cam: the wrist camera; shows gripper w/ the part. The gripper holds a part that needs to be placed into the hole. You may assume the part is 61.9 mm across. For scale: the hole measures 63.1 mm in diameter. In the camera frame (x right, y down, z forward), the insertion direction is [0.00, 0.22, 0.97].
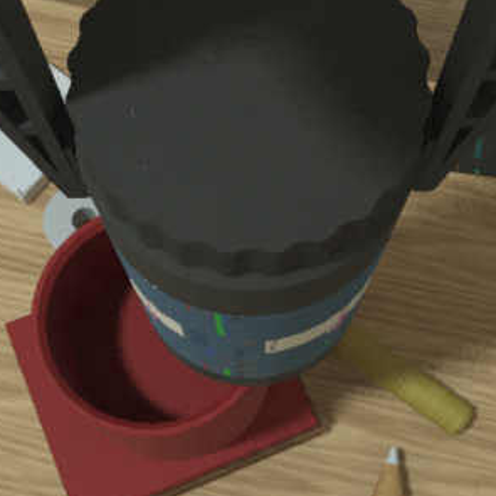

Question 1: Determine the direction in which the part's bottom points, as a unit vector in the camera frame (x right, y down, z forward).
[-0.01, 0.21, 0.98]

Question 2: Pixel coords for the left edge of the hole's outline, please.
(45,338)

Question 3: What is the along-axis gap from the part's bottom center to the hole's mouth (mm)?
4

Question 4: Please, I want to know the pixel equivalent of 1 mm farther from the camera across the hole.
3.3

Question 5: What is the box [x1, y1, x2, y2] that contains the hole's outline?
[44, 214, 259, 422]

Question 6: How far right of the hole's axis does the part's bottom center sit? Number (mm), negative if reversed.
30

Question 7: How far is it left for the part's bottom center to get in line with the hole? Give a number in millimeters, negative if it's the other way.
30

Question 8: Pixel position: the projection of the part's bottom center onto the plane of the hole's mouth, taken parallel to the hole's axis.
(250,286)

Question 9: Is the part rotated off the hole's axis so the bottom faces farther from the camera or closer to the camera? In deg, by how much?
1 degree farther

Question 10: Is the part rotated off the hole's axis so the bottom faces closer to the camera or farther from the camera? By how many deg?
1 degree farther

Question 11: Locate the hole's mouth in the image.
(152,315)

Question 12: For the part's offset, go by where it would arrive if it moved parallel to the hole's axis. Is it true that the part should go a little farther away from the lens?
No

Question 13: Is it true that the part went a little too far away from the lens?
Yes

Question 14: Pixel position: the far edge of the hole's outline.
(131,216)
